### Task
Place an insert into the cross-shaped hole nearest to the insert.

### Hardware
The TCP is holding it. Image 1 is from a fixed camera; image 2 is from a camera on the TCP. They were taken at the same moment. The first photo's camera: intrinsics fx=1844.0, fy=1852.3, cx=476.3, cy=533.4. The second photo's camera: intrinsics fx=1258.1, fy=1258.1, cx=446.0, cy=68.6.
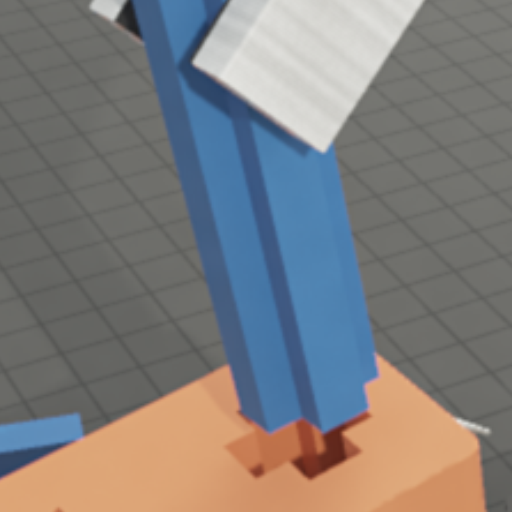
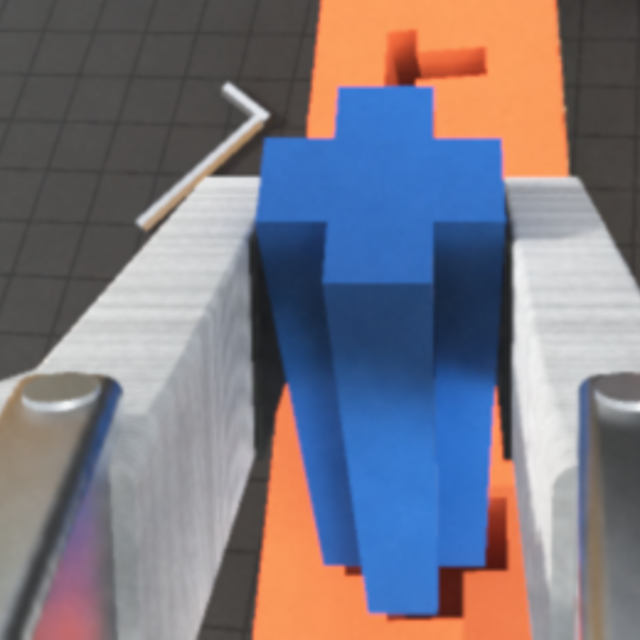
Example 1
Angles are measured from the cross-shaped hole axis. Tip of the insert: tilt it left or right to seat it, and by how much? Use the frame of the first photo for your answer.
Left by 2°
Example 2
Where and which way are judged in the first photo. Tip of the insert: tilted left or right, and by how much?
Right by 2°
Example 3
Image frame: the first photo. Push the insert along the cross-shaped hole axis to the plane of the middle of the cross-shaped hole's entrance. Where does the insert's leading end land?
(317, 430)
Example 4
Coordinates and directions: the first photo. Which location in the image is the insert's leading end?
(310, 394)
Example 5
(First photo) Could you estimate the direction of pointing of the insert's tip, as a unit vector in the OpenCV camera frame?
[0.14, 0.78, 0.61]
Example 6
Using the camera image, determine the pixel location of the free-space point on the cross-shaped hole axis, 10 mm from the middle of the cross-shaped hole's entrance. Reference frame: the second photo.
(417, 508)
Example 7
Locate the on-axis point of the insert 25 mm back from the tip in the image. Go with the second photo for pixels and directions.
(399, 457)
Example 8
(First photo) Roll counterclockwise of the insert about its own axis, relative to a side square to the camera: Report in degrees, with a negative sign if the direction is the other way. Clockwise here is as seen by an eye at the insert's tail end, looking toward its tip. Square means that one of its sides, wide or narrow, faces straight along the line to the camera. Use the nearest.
25
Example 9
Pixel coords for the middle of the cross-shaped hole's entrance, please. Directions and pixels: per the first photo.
(298, 431)
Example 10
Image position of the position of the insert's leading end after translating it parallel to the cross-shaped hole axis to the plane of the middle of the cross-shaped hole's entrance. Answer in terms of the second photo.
(412, 554)
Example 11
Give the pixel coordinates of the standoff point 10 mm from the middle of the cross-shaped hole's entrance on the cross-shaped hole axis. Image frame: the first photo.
(289, 387)
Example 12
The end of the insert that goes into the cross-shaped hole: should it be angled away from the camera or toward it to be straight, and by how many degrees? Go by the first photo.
Away from the camera, 7°
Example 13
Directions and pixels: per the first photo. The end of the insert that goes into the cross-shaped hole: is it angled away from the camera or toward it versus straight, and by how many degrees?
Toward the camera, 7°
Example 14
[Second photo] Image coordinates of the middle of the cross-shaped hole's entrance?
(426, 536)
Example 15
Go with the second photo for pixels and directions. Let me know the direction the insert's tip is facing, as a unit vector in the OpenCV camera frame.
[0.00, 0.66, 0.75]
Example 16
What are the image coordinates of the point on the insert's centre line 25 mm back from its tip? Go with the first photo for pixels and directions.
(281, 269)
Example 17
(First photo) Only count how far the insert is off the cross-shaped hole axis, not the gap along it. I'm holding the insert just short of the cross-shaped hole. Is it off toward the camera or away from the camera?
It's off toward the camera.
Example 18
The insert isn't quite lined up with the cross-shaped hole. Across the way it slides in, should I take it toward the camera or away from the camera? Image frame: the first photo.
away
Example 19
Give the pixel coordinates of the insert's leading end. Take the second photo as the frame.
(404, 532)
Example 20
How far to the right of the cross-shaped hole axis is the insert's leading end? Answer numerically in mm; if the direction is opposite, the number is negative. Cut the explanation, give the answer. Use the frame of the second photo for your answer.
-2.9
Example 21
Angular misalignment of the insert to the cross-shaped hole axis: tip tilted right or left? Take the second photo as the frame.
left
